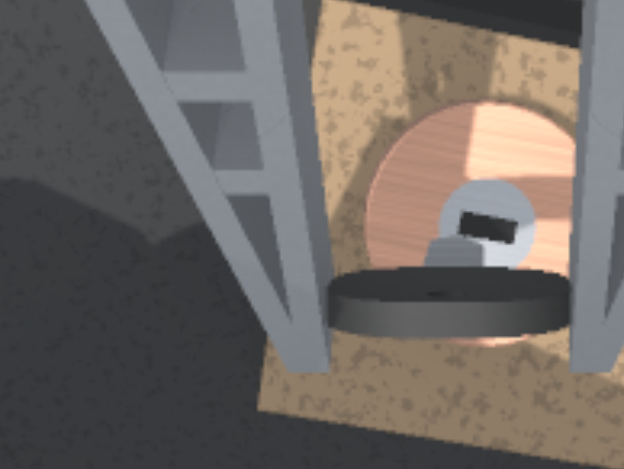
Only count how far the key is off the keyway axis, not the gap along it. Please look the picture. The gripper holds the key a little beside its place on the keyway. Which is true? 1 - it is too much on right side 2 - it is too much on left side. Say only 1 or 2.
2
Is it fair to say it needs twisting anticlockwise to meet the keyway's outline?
No
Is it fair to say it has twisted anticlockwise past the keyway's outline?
Yes
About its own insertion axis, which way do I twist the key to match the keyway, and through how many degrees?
Clockwise, through 11 degrees.
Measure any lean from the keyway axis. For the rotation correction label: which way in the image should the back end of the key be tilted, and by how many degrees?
Right, 6°
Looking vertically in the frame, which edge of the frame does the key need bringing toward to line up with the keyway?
The top edge
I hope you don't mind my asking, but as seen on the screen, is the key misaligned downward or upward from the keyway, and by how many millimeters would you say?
Downward, 1 mm
